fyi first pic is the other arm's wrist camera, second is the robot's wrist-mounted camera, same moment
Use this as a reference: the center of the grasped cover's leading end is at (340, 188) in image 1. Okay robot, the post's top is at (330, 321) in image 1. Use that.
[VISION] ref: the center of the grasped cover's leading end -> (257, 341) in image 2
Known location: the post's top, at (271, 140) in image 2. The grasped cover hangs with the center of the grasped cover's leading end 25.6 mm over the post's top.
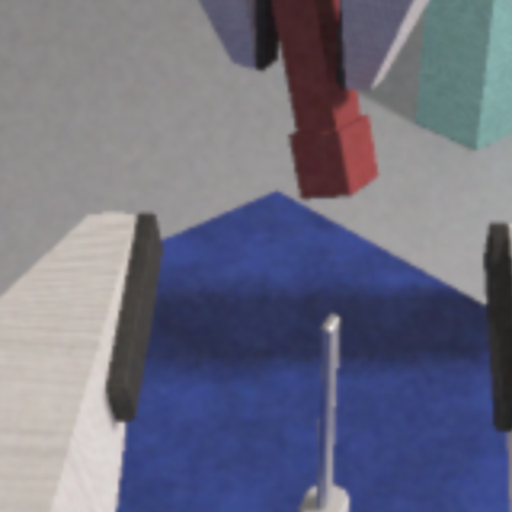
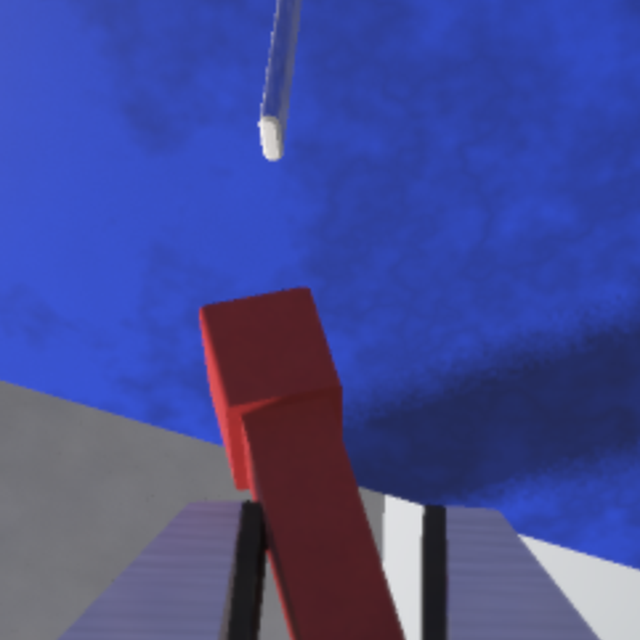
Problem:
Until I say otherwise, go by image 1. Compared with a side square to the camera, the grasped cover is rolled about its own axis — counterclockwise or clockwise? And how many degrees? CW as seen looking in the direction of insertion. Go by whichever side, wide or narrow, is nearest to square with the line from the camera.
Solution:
Clockwise, 26°
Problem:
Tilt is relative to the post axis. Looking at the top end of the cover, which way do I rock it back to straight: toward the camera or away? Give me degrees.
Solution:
Toward the camera, 16°
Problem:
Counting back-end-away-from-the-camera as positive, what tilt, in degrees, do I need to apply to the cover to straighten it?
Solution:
-16 degrees
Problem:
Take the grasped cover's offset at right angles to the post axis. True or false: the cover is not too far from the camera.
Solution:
False
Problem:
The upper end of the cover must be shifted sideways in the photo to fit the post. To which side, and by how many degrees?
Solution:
Right, 12°
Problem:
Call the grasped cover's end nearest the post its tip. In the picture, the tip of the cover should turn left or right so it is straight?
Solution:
left
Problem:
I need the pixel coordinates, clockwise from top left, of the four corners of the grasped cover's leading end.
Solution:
(298, 200), (330, 180), (380, 176), (351, 197)
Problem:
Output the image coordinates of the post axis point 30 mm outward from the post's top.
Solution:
(335, 175)
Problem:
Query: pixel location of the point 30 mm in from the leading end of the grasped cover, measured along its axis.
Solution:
(309, 10)
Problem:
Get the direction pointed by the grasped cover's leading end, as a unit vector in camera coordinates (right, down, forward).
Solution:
[0.17, 0.94, 0.31]
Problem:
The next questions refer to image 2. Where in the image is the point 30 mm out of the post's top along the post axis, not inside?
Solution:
(243, 342)
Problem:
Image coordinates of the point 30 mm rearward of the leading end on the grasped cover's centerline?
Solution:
(343, 633)
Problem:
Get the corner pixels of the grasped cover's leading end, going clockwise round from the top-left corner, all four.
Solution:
(197, 304), (309, 282), (312, 374), (210, 394)
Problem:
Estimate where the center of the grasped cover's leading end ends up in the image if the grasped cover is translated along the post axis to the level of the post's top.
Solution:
(278, 173)
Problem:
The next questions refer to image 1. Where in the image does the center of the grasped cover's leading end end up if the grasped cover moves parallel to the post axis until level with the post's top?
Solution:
(335, 309)
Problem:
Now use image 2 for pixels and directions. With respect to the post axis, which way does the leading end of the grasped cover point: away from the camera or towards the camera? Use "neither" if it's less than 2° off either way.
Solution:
Towards
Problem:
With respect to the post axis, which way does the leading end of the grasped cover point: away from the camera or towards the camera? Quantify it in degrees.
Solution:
Towards, 7°
